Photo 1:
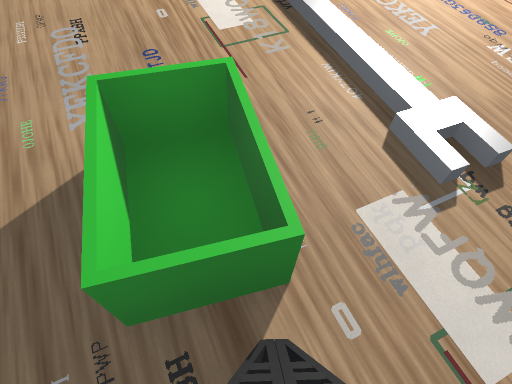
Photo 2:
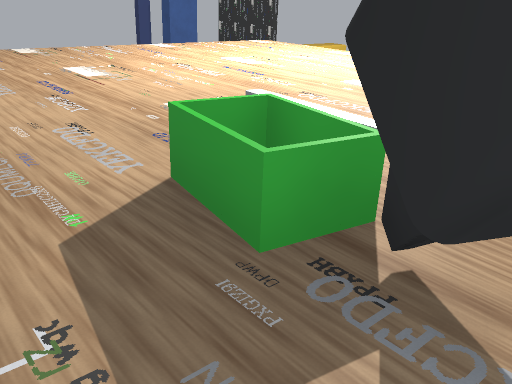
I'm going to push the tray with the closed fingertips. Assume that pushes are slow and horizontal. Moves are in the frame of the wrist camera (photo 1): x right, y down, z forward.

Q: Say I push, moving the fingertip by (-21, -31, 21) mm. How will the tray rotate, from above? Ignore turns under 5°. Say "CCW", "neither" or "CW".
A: neither
